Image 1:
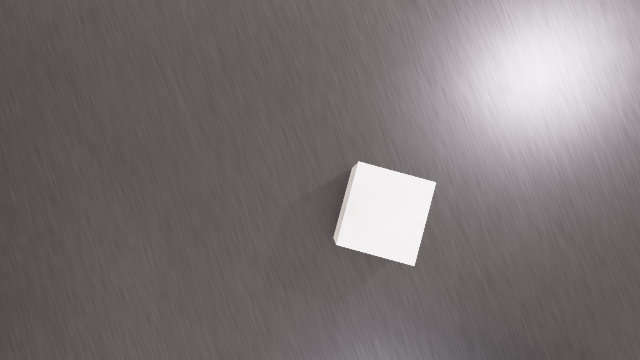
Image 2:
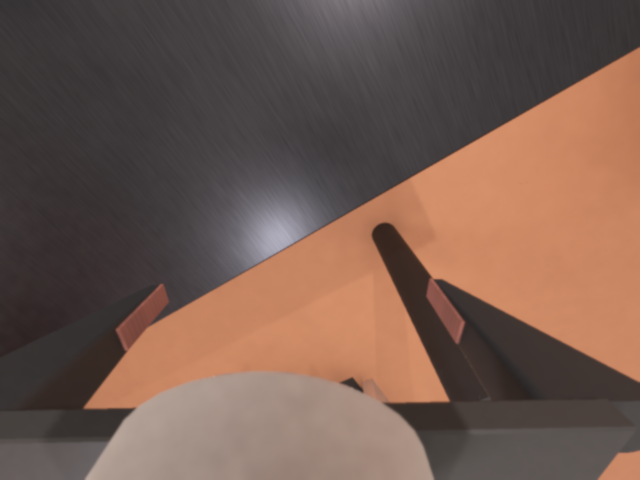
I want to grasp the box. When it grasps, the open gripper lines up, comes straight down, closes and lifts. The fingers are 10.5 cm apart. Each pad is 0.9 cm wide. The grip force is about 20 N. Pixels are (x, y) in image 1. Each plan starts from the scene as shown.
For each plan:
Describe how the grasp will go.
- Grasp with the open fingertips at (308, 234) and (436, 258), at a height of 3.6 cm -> It's held firmly, and lifts cleanly.
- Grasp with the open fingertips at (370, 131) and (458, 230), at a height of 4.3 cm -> It slips out as the fingers close.
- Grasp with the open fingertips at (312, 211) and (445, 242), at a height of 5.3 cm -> It's held firmly, and lifts cleanly.
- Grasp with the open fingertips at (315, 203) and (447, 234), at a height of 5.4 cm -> It's held firmly, and lifts cleanly.
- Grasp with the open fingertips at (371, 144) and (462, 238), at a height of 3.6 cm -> It slips out as the fingers close.
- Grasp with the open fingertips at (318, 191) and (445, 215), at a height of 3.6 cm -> It's held firmly, and lifts cleanly.
